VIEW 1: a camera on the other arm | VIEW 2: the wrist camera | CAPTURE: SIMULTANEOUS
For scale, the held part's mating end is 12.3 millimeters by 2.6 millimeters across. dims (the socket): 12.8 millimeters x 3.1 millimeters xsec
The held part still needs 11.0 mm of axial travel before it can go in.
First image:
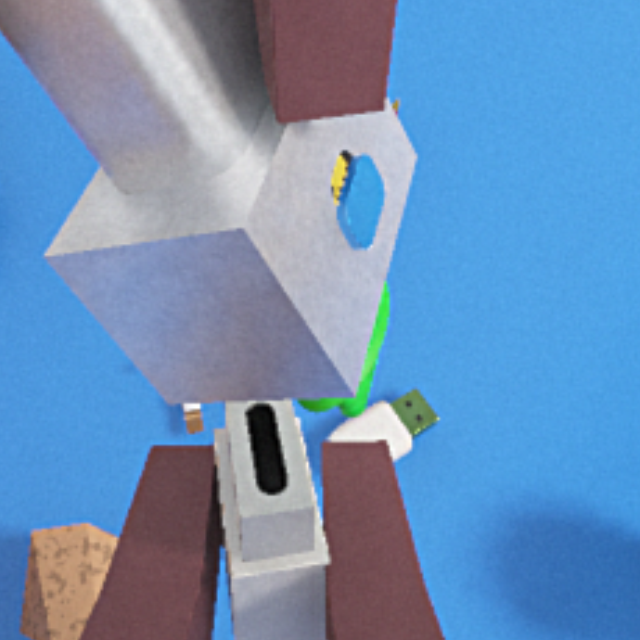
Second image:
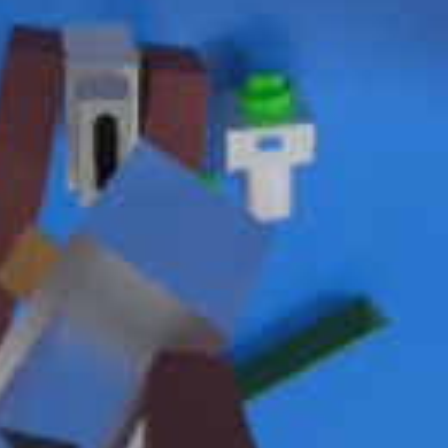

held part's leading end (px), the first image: (364, 370)
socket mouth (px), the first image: (266, 446)
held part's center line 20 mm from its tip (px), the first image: (283, 244)
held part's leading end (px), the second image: (190, 200)
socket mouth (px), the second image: (105, 153)
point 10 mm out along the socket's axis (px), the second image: (111, 191)
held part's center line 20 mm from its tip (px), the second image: (141, 283)
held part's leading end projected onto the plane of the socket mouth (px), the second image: (179, 159)
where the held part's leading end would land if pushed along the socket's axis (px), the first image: (361, 441)
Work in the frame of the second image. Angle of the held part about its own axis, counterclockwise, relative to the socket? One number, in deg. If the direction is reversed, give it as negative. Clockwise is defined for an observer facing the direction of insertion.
-28
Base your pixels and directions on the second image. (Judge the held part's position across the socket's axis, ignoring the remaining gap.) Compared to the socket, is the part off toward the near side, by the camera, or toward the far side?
Toward the far side, 3 mm.
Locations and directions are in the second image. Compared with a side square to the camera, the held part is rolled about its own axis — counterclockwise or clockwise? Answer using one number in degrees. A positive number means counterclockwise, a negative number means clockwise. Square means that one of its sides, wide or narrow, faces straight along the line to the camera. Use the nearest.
-3
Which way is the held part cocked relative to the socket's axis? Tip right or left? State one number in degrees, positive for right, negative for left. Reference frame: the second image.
25
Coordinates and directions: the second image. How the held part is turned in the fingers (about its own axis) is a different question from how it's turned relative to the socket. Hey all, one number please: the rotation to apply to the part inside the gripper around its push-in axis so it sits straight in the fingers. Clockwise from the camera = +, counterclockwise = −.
-28°
